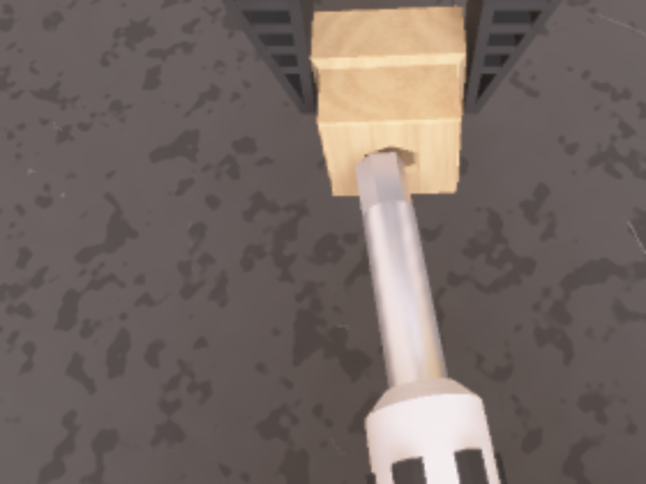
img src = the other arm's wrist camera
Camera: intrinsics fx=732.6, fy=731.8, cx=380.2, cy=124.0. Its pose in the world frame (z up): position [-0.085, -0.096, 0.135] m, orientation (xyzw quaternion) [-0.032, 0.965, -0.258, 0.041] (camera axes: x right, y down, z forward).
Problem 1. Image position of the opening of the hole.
[392, 162]
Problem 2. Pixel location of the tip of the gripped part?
[379, 162]
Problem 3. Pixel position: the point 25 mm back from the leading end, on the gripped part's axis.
[403, 300]
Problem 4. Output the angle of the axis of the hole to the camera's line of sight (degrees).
59.4
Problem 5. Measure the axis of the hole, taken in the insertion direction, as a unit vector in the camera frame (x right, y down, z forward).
[-0.01, -0.83, 0.55]
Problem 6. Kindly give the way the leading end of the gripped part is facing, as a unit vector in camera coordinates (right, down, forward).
[-0.15, -0.82, 0.56]
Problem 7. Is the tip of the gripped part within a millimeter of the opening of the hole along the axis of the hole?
yes
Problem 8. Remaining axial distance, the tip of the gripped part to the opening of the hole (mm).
1 mm
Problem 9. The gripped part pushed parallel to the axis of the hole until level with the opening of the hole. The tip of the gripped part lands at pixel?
[379, 158]
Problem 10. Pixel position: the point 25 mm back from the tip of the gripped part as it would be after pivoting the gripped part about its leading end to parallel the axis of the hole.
[380, 303]
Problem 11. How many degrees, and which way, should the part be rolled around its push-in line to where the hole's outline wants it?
18.5° clockwise.
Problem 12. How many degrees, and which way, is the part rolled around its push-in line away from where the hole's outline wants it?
18.5° counterclockwise.
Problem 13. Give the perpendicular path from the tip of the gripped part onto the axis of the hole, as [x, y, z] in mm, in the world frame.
[-2.2, -0.1, -1.2]
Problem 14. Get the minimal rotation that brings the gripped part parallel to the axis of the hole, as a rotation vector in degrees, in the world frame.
[0, 0, -8]
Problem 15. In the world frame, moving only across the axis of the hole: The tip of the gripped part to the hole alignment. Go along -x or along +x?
-x
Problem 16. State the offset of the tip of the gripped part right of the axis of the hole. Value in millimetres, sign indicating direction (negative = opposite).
-2
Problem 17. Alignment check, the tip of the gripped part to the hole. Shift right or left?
right
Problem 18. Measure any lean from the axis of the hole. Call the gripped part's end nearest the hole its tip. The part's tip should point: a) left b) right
b
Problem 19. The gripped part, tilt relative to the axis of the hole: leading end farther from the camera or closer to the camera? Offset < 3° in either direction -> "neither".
neither
